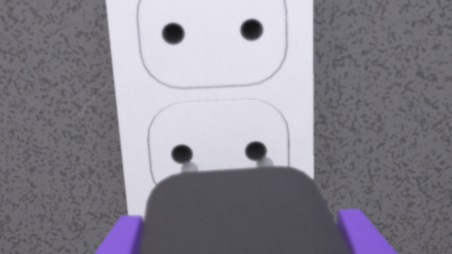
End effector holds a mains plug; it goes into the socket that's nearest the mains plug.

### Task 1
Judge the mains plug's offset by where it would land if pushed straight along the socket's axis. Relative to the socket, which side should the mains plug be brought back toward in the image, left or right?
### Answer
Left
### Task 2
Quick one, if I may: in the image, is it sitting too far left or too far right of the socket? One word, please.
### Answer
right
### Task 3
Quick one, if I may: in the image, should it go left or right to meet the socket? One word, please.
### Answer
left
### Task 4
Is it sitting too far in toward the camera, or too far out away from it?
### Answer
Too far out away from it
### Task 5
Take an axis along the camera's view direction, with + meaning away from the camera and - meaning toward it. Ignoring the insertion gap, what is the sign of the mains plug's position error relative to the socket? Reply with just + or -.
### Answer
+
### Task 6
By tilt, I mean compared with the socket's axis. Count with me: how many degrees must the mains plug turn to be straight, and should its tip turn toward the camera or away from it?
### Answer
4 degrees, toward the camera.
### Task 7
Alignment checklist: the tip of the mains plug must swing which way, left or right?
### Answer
right
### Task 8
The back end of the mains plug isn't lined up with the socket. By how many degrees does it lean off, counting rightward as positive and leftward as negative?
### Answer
+3°
